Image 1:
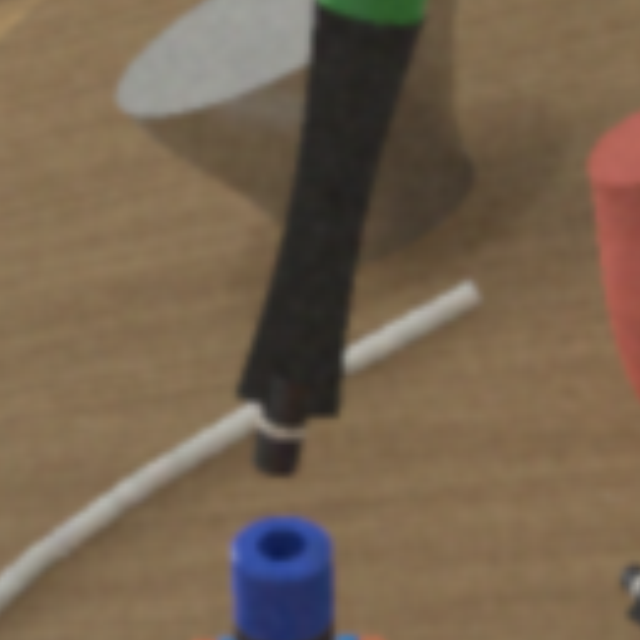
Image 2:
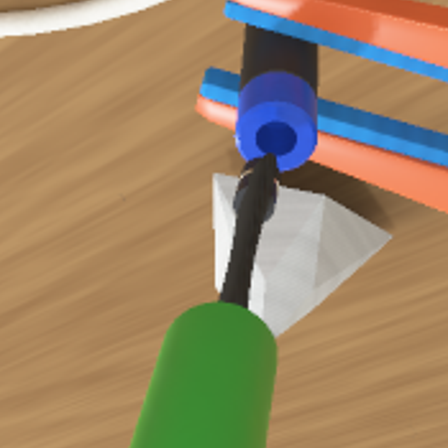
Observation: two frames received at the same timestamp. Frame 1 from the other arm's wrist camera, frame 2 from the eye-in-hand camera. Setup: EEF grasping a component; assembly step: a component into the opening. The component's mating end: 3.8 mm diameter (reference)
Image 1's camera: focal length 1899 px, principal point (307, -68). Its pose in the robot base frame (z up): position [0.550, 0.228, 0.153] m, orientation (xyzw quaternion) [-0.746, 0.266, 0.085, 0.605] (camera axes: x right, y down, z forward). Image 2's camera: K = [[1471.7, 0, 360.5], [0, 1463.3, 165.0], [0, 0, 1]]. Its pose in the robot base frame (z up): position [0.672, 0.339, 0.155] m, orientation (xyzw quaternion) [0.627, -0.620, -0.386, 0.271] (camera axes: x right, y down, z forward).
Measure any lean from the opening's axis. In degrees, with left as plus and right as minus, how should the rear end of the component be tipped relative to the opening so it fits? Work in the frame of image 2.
-3°
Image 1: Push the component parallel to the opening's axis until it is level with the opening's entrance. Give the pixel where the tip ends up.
(276, 535)
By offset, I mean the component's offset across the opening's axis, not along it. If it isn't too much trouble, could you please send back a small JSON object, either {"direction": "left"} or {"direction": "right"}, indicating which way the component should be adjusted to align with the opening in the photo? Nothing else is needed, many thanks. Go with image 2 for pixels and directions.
{"direction": "right"}
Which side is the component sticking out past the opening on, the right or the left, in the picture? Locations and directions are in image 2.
left
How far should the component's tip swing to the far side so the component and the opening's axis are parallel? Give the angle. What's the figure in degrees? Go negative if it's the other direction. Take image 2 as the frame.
-13
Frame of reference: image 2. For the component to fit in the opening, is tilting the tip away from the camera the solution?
No
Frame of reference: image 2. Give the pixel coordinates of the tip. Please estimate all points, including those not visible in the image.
(260, 175)
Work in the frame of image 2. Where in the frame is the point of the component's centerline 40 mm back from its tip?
(218, 360)
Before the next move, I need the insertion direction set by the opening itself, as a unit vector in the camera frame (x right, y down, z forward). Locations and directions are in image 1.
[0.03, 0.94, 0.33]
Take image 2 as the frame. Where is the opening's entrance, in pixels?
(276, 138)
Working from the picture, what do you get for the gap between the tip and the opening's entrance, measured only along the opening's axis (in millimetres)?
7 mm
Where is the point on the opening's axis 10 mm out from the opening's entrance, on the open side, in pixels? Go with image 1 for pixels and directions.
(277, 438)
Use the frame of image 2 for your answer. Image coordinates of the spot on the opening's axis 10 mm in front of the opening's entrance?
(273, 193)
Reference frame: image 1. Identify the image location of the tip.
(274, 465)
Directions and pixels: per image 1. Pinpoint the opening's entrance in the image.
(281, 544)
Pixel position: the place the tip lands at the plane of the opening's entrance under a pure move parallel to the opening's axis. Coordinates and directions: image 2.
(263, 139)
